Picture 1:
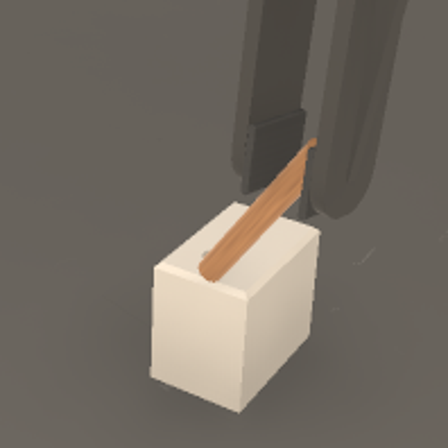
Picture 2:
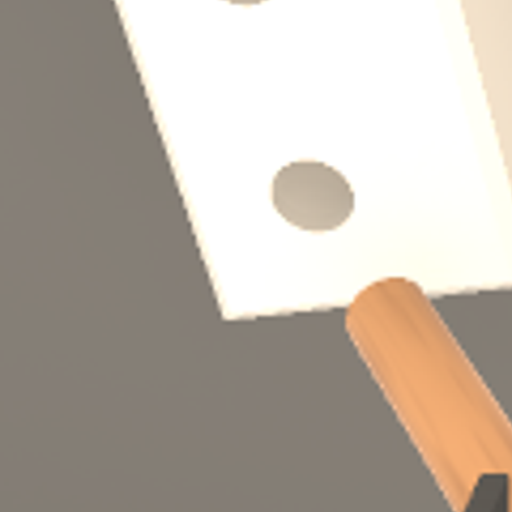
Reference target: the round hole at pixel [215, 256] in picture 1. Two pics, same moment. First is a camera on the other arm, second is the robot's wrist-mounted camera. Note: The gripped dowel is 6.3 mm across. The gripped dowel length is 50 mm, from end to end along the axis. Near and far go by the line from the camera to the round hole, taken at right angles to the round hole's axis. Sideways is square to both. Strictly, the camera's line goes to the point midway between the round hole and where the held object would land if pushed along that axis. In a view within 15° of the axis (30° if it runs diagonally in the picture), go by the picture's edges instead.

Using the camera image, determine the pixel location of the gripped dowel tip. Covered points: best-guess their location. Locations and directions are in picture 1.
[210, 270]

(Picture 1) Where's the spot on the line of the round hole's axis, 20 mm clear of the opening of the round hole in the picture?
[219, 183]

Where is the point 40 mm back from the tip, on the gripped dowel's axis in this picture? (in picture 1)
[296, 177]

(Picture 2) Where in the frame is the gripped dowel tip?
[386, 312]

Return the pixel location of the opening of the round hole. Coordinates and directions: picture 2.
[312, 196]

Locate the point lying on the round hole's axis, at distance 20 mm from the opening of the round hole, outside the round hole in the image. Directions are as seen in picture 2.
[218, 346]

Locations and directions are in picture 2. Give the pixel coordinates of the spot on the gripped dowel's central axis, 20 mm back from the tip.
[476, 456]

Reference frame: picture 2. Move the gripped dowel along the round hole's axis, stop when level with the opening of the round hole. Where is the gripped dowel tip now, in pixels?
[395, 295]

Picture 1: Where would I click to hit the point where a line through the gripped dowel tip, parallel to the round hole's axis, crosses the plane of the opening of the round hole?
[209, 279]

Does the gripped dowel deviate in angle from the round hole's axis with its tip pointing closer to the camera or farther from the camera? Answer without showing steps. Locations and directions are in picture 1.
farther

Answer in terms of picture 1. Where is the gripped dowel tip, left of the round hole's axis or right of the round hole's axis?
left

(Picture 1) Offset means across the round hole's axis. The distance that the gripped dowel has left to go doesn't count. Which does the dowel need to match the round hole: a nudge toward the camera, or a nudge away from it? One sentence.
It needs a nudge away from the camera.
